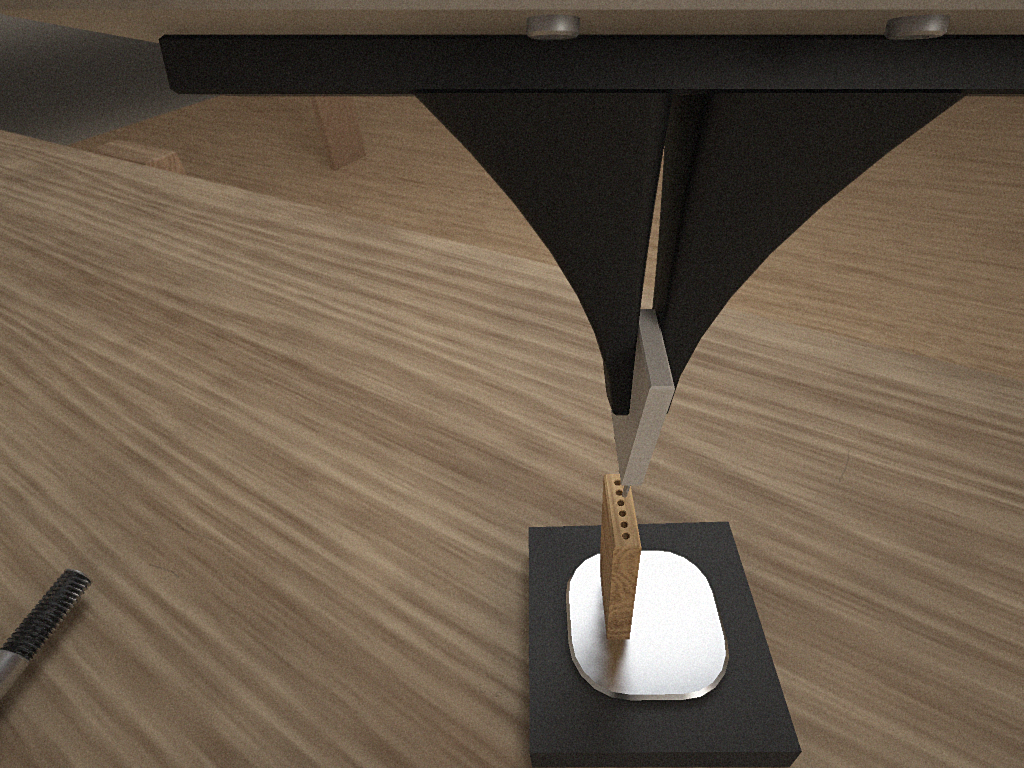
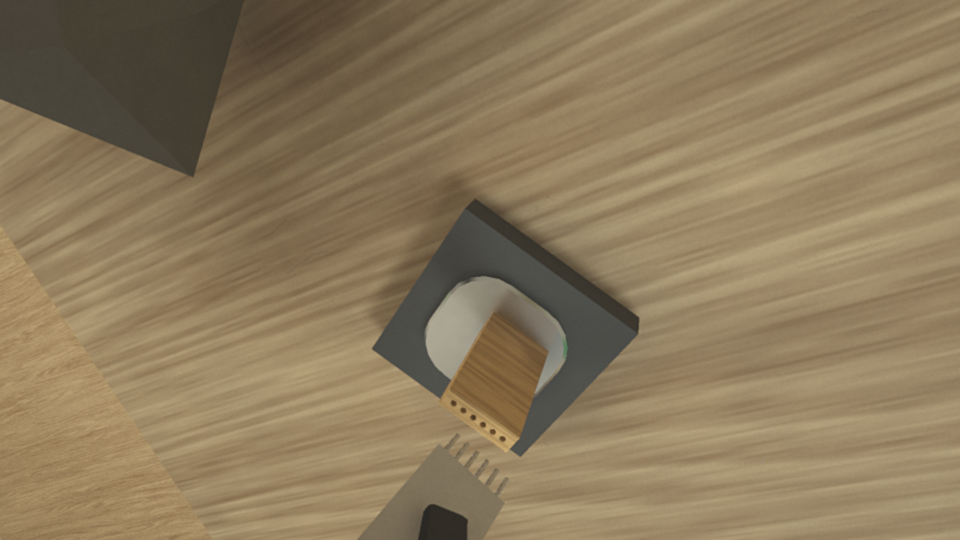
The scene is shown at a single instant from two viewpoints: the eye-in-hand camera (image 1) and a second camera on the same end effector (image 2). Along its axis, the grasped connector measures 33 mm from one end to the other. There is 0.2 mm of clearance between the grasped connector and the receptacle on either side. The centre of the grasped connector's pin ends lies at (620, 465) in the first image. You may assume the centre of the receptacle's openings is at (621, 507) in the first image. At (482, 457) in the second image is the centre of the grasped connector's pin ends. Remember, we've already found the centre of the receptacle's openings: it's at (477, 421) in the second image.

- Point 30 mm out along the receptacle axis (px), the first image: (630, 395)
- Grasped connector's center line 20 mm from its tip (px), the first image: (637, 401)
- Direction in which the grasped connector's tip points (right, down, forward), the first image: [0.00, 0.64, 0.77]
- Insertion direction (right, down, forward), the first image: [0.08, 0.75, 0.66]
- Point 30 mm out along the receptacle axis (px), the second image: (428, 529)
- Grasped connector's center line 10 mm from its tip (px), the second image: (458, 489)
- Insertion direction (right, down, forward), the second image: [0.27, -0.37, 0.89]
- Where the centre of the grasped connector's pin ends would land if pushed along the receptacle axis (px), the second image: (492, 431)
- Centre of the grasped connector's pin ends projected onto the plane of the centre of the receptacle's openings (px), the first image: (618, 492)
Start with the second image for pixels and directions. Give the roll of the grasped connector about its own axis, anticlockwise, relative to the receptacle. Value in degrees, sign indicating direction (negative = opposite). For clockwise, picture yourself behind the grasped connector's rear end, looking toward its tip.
1
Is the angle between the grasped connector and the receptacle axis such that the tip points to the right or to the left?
Right
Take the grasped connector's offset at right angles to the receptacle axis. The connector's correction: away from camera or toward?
Toward the camera.
